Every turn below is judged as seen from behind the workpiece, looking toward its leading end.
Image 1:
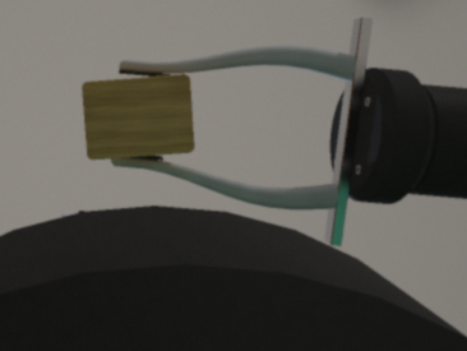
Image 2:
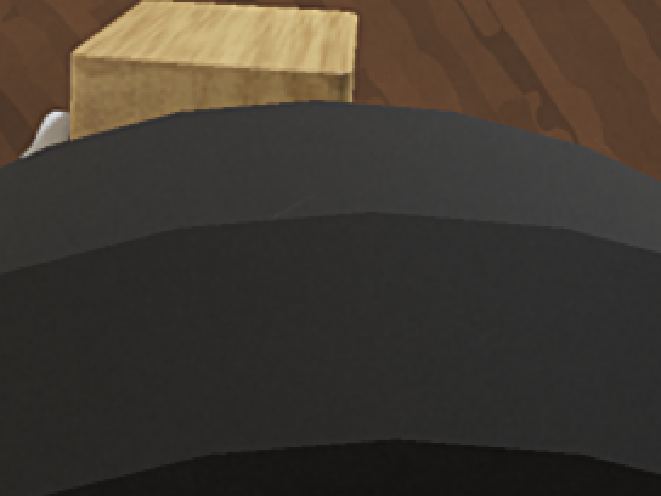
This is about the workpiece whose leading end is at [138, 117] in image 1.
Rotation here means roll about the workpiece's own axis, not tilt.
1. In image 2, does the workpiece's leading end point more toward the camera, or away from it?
away

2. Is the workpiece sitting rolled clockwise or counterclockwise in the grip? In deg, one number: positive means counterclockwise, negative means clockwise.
-9
